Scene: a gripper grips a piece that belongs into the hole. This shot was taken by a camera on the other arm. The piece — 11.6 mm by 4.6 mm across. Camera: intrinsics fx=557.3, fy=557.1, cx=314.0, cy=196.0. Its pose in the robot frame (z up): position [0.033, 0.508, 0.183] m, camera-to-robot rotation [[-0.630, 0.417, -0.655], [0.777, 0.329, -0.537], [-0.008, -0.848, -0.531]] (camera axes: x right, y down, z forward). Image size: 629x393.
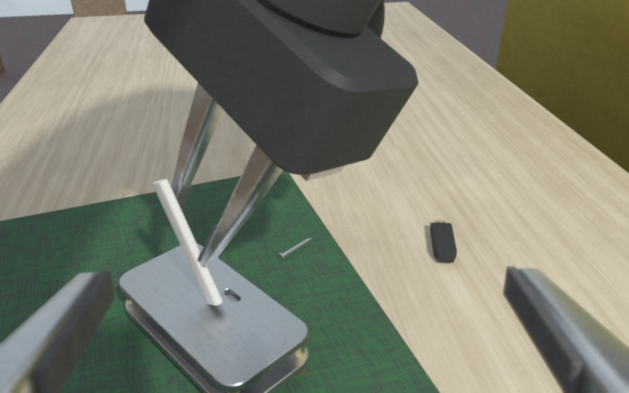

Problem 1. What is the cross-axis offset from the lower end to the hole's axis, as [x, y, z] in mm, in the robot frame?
[-10.7, 0.6, 0.0]

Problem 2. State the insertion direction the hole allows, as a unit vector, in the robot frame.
[0.00, 0.00, -1.00]

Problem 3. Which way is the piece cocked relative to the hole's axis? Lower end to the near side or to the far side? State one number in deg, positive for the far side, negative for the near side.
-21

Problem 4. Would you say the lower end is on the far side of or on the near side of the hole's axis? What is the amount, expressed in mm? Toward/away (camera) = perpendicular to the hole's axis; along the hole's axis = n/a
Near side, 6 mm

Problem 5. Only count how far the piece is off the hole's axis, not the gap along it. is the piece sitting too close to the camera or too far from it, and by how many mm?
too close to the camera, 6 mm

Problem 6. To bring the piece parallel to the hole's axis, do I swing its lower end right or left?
Left

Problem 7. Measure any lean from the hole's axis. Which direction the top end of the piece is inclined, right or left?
It is inclined to the left.

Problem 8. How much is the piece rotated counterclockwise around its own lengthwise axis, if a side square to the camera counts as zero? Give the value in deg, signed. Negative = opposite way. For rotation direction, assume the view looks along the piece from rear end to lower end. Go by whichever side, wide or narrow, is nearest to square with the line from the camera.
22

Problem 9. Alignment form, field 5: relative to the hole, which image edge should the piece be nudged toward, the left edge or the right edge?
Right edge

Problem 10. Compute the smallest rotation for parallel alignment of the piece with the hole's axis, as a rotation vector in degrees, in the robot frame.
[-26, 0, 0]
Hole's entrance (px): x=231, y=295
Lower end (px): x=215, y=302
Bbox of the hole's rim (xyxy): [223, 289, 240, 301]
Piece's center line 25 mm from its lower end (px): x=194, y=258
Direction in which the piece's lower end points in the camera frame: [0.35, 0.91, 0.24]
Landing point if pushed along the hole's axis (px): x=215, y=306
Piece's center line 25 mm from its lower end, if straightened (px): x=209, y=263
